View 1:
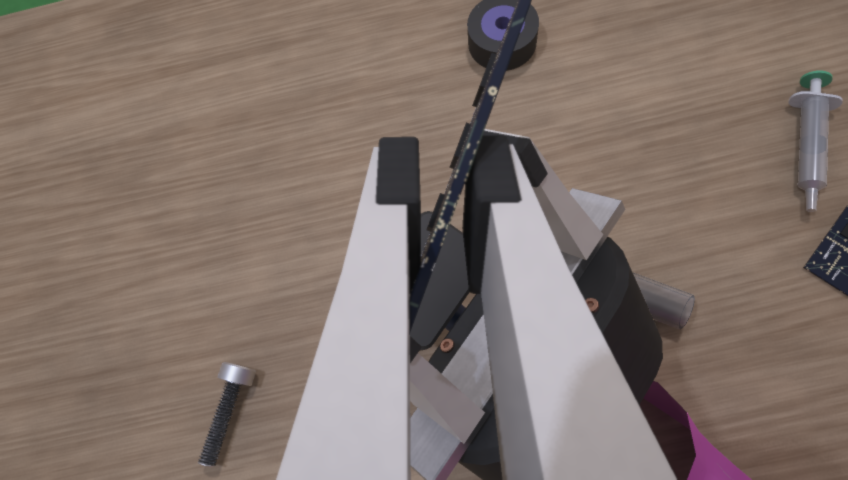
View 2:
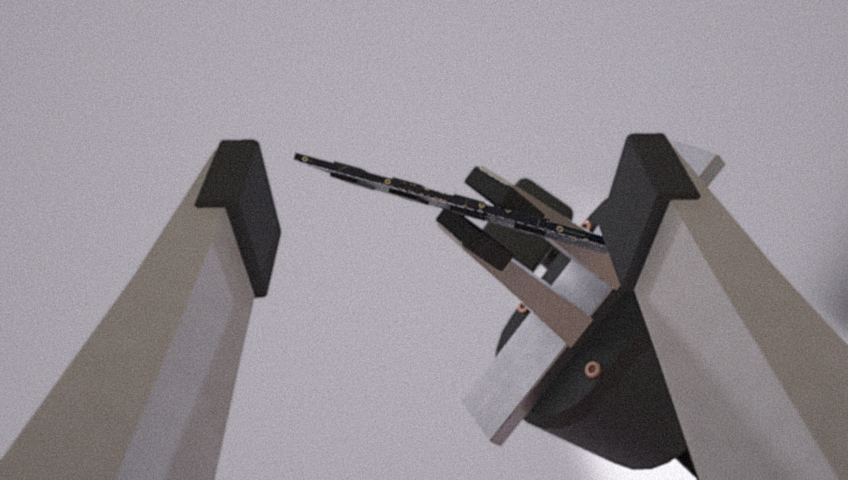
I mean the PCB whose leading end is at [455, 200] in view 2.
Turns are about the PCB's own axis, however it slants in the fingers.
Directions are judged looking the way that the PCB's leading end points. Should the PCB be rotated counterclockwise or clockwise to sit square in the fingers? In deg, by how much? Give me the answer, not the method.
Counterclockwise, 21°
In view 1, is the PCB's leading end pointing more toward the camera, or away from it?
Away
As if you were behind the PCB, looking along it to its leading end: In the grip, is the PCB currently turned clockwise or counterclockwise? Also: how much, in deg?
Clockwise, 21°
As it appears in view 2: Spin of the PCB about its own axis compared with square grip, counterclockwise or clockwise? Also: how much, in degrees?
Counterclockwise, 21°
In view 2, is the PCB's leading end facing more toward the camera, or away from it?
Toward
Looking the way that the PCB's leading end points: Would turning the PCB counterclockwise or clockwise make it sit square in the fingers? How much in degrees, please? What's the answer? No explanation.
Counterclockwise, 21°
